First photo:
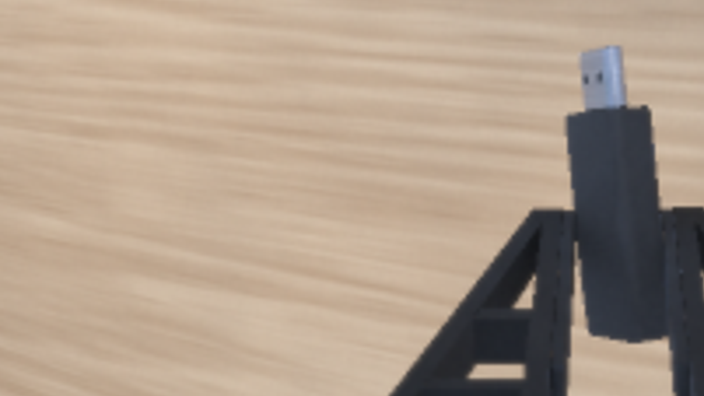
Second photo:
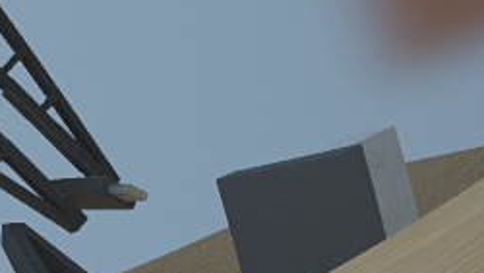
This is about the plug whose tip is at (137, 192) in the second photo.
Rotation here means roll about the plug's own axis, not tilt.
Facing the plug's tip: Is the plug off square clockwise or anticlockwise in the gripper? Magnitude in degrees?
26° anticlockwise
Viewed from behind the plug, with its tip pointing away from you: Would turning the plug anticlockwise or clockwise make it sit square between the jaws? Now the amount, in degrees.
26° anticlockwise
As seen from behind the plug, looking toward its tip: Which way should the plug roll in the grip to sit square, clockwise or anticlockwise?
anticlockwise
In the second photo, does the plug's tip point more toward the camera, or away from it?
toward
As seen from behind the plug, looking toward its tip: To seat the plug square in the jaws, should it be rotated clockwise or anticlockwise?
anticlockwise
